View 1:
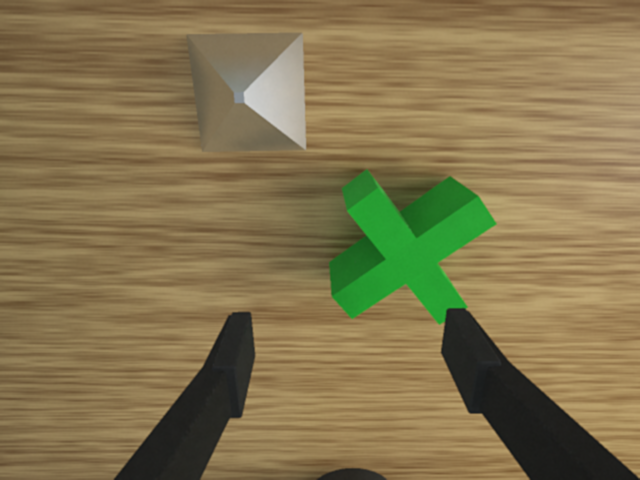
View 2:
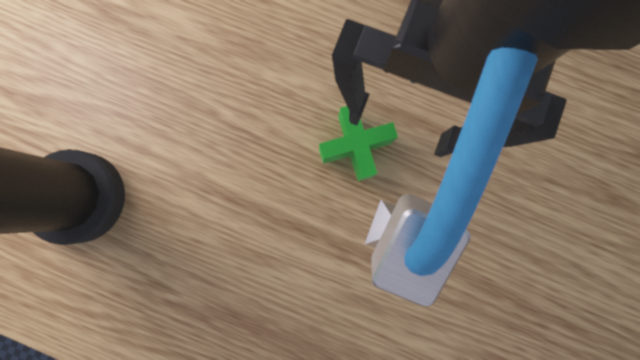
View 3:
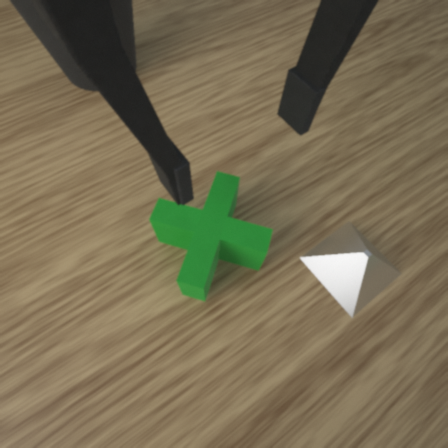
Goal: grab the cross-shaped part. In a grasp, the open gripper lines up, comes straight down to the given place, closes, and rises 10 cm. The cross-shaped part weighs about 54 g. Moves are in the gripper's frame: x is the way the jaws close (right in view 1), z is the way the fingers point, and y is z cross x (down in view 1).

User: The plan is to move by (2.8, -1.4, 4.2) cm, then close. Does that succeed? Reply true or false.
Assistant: true

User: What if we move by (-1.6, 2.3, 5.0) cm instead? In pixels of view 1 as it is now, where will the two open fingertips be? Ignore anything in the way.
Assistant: (241, 310) and (375, 308)

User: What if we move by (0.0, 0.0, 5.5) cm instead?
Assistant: (270, 264) and (407, 262)

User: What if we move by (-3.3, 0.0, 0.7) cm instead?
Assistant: (166, 323) and (346, 320)
